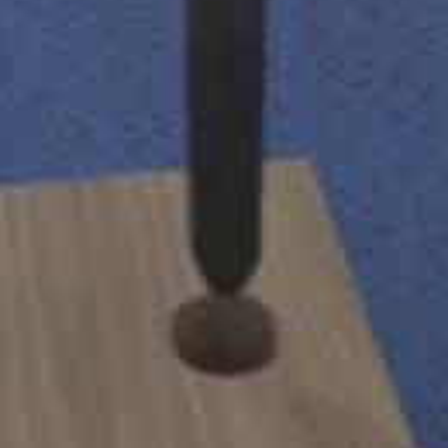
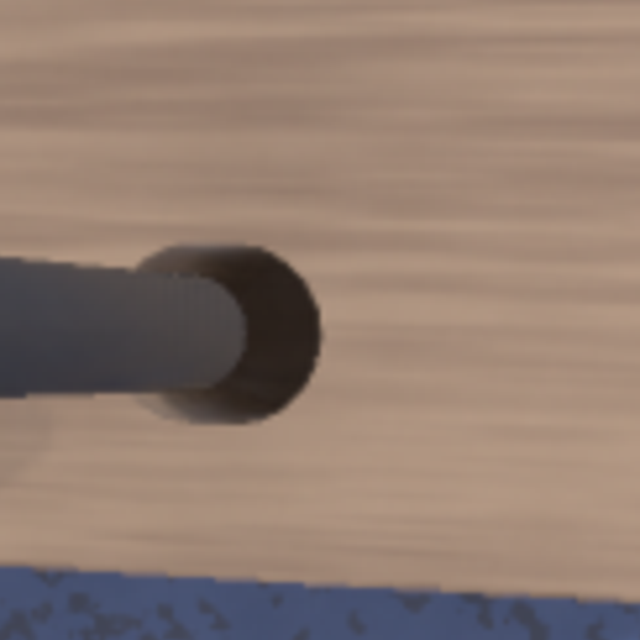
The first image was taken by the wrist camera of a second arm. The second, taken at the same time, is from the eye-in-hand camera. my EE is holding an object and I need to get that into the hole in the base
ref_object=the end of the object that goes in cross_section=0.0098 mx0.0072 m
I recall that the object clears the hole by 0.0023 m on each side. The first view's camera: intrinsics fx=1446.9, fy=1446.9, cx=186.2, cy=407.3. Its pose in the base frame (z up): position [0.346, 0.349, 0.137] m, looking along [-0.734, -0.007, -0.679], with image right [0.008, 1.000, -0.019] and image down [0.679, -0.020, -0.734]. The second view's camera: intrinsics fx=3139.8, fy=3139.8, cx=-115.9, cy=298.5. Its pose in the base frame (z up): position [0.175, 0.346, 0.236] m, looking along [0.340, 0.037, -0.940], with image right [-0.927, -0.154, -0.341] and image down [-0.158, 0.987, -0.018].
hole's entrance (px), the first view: [224, 333]
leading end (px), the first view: [224, 279]
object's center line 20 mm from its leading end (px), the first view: [224, 113]
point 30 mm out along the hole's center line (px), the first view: [224, 89]
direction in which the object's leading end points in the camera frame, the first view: [0.02, 0.73, 0.68]
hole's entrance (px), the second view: [212, 333]
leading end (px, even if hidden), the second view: [184, 332]
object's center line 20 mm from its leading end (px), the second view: [96, 330]
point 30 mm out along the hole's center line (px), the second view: [83, 329]
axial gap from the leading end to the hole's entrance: 7.4 mm
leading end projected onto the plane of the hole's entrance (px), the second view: [212, 333]
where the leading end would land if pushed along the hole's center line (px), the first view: [224, 333]
